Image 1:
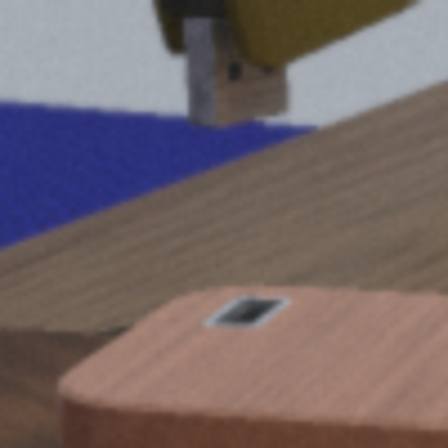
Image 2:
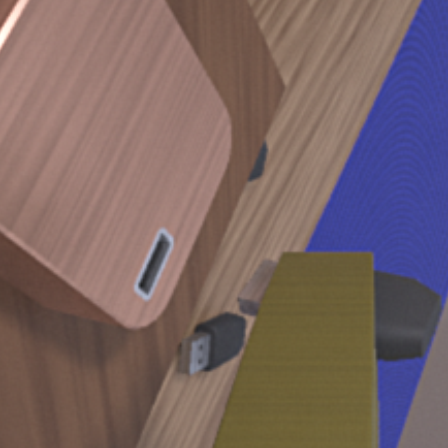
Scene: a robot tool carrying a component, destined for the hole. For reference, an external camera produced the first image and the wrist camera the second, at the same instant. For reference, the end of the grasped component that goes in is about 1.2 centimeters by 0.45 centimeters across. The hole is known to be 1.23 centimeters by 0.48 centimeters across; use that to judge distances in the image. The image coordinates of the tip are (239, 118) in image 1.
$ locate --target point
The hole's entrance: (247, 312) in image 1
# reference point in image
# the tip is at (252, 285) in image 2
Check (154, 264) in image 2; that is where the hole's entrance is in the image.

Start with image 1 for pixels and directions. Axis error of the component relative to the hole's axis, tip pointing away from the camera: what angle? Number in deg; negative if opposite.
0

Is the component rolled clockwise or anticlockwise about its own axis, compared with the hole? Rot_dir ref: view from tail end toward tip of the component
Clockwise
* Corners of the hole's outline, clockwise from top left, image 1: (210, 324), (244, 298), (283, 300), (250, 326)
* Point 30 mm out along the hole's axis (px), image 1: (235, 43)
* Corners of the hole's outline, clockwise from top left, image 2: (161, 232), (171, 242), (147, 296), (137, 286)
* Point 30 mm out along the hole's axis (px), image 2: (290, 294)
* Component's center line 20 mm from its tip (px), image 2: (347, 306)
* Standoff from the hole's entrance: 21.9 mm
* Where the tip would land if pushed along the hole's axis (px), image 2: (154, 263)
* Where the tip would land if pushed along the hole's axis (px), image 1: (247, 312)

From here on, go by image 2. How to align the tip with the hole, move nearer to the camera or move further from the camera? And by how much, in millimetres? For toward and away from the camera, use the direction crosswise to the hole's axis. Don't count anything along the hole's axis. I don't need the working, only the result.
0.1 mm further
